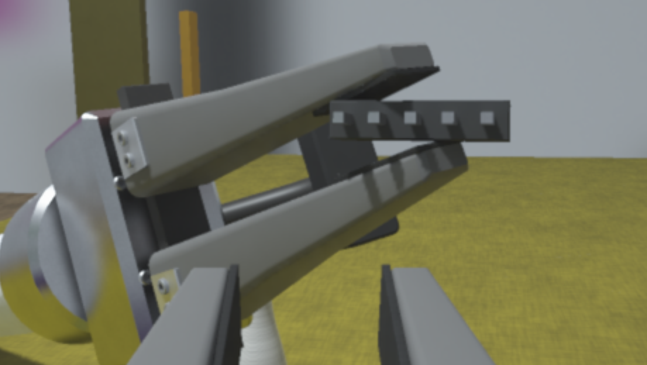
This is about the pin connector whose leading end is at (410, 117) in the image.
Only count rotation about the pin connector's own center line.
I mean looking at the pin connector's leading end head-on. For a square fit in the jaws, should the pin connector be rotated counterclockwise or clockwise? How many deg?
counterclockwise, 19.5°
